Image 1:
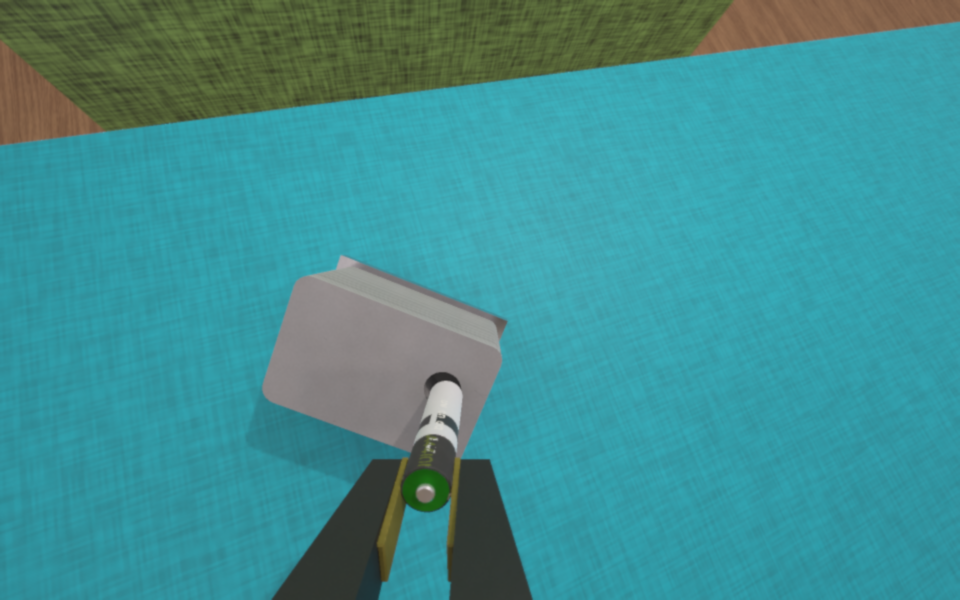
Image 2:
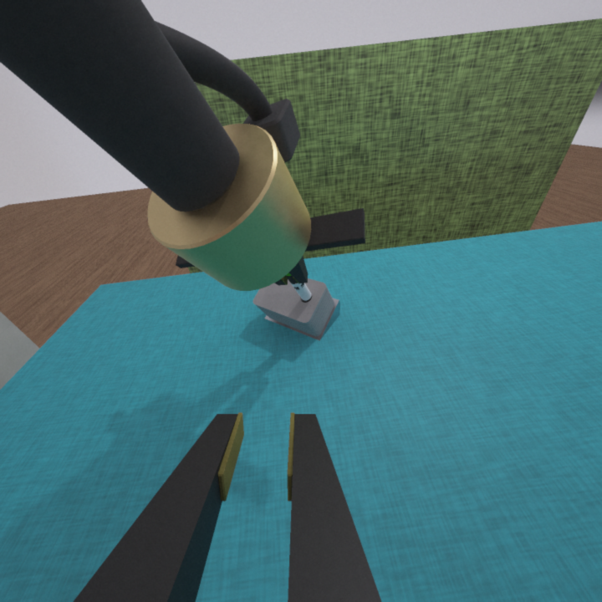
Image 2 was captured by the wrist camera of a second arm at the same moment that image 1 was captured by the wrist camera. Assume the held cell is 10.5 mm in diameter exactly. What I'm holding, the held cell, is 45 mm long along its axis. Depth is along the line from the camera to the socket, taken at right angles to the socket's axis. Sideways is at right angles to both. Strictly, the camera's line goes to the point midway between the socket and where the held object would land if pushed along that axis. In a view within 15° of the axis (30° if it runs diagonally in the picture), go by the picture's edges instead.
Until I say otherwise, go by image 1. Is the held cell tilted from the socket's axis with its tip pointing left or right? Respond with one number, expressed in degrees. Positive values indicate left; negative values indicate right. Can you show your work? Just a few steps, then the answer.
Tip at x=446, y=396
30 mm back along its center line: x=434, y=450
If it were straight, that would be at x=434, y=450
The difference has a component of 0.0 px right
At about 4.17 px/mm, that's 0.0 / 4.17 = 0.0 mm
Its rear end leans asin(0.0 / 30) = 0° that way
=> 0

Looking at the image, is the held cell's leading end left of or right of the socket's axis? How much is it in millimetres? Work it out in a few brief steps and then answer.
Tip at x=446, y=396, socket at x=442, y=389
Gap along the axis ≈ 3.3 mm
Pushed straight in, it lands at x=447, y=391
Its miss has a component of 4.9 px right
Scale that way ≈ 3.01 px/mm
Offset = 4.9 / 3.01 = 1.6 mm
=> right, 1.6 mm

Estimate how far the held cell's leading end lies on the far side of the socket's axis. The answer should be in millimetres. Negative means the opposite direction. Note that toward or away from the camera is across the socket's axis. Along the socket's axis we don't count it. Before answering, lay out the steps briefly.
Image 1: tip at x=446, y=396, socket at x=442, y=389
Image 2: tip at x=306, y=295, socket at x=306, y=296
Let g be the gap along the axis, d the offset away from image 1's camera, and s the offset to the right in image 1
s ≈ 1.6 mm
In image 1 it looks 1.6 mm out along the axis: 0.42 g + 0.91 d - 0.01 s = 1.6
In image 2 it looks 0.6 mm out along the axis: 0.56 g - 0.55 d - 0.62 s = 0.6
Solving: g = 3.2 mm, d = 0.3 mm
=> 0.3
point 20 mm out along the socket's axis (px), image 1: x=435, y=419
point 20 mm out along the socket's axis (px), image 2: x=299, y=286
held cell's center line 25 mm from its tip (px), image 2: x=297, y=282
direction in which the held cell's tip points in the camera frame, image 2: [0.33, 0.45, 0.83]
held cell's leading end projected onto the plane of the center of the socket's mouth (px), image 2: x=307, y=297

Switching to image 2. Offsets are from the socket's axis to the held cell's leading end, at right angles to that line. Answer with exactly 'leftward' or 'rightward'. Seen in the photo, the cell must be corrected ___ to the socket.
leftward
